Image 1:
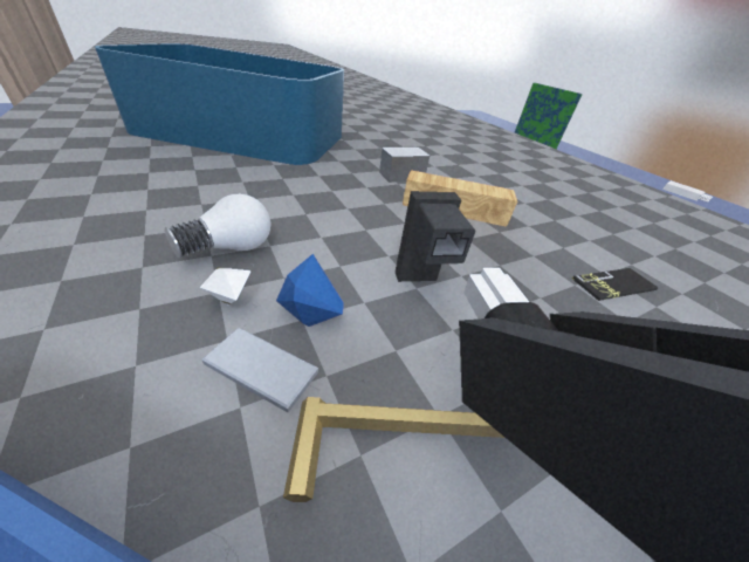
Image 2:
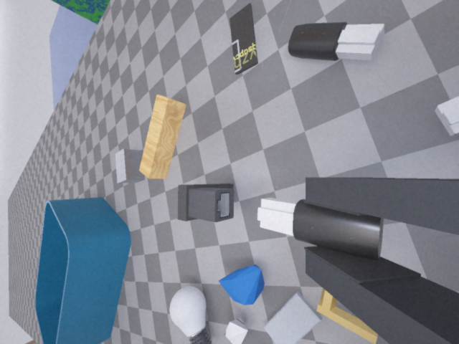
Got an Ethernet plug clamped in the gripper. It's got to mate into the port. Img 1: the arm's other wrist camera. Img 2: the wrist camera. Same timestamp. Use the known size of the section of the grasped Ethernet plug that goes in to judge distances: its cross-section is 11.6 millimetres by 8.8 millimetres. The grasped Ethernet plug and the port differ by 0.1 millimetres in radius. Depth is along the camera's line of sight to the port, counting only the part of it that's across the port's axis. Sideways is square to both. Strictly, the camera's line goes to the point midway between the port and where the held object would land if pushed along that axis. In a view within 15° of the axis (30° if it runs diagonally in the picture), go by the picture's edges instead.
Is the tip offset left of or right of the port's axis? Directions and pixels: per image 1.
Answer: right
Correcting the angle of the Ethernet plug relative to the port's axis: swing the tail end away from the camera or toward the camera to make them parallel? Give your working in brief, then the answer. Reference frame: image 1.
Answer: Tip at [485, 283]
10 mm back along its center line: [500, 306]
If it were straight, that would be at [501, 307]
The difference has a component of 1.5 px toward the camera
At about 2.21 px/mm, that's 1.5 / 2.21 = 0.7 mm
Its tail end leans asin(0.7 / 10) = 4° that way, so its tip points away from the camera
=> away
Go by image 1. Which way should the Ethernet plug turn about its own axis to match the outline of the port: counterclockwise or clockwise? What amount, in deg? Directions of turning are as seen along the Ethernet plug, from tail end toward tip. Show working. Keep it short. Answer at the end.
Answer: Across its tip, its midline runs from [466, 283] to [503, 282]
Matched to the port, that would run from [466, 283] to [503, 283]
So it's rolled about 1° counterclockwise
=> clockwise, 1°
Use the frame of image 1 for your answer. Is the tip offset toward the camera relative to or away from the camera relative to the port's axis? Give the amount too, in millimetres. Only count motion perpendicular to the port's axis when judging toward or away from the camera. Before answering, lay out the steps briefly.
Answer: Image 1: tip at [485, 283], port at [450, 247]
Image 2: tip at [264, 211], port at [224, 204]
Let g be the gap along the axis, d the offset away from image 1's camera, and s the offset to the right in image 1
s ≈ 3.0 mm
In image 1 it looks 14.3 mm out along the axis: 0.67 g + 0.75 d - 0.01 s = 14.3
In image 2 it looks 0.9 mm across the axis (down is positive): -0.78 d - 0.62 s = 0.9
Solving: g = 25.3 mm, d = -3.5 mm
=> toward, 3.5 mm
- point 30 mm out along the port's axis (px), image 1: [486, 305]
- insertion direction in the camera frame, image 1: [-0.17, -0.65, 0.74]
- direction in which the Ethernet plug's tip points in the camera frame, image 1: [-0.12, -0.61, 0.78]
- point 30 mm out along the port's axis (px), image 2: [279, 211]
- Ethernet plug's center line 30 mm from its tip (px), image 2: [344, 227]
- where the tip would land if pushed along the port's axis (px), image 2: [218, 206]
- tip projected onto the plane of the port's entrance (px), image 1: [453, 236]
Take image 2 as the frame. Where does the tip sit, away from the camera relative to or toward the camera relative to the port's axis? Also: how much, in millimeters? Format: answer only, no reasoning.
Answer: toward, 4.6 mm
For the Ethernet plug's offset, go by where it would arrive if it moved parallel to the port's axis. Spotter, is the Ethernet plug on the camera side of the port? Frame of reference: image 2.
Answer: Yes
